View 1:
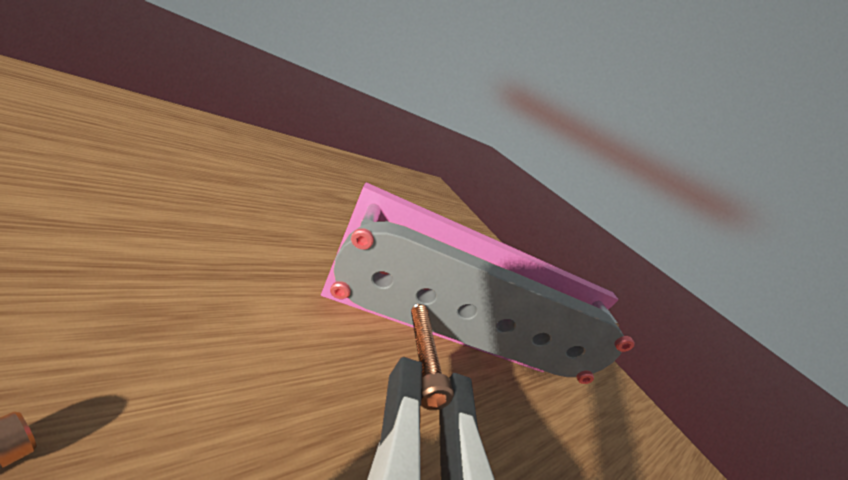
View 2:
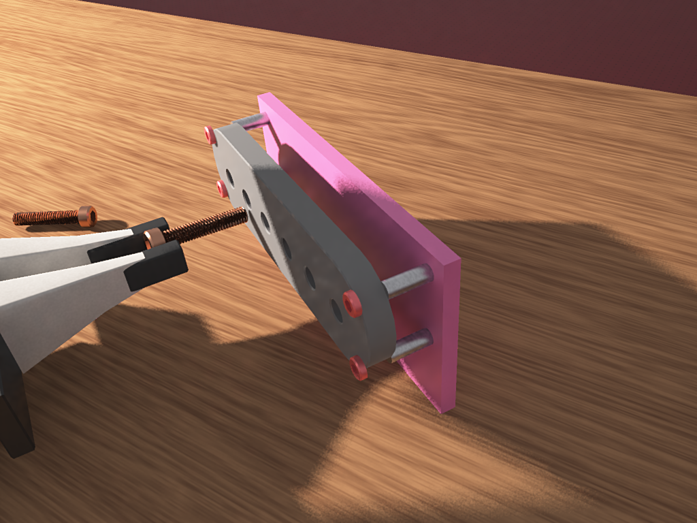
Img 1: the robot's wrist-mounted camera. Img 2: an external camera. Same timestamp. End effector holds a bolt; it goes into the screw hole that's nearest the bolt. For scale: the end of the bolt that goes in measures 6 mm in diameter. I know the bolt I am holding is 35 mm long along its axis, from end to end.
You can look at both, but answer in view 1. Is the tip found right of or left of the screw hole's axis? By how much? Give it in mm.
Left, 2.5 mm

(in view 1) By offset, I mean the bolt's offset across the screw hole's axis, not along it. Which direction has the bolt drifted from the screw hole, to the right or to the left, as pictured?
It has drifted to the left.

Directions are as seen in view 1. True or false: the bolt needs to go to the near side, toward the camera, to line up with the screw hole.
True

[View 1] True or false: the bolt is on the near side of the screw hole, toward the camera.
False

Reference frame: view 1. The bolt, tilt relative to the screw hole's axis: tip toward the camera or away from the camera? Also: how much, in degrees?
Away, 2.7 degrees
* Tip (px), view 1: (418, 310)
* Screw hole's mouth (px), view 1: (426, 296)
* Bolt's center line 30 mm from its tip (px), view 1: (433, 383)
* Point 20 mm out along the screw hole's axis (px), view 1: (425, 341)
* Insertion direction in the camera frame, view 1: [0.00, -0.50, 0.87]
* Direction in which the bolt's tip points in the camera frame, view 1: [-0.16, -0.46, 0.87]
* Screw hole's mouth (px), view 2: (246, 199)
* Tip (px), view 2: (244, 214)
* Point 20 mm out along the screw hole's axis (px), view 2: (190, 218)
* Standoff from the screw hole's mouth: 1.8 mm
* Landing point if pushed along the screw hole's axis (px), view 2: (249, 212)
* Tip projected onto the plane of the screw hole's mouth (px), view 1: (419, 306)

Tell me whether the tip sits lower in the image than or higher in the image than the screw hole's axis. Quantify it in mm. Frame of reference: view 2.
Lower, 4.4 mm

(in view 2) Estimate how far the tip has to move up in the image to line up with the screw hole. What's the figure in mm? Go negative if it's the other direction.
+4.4
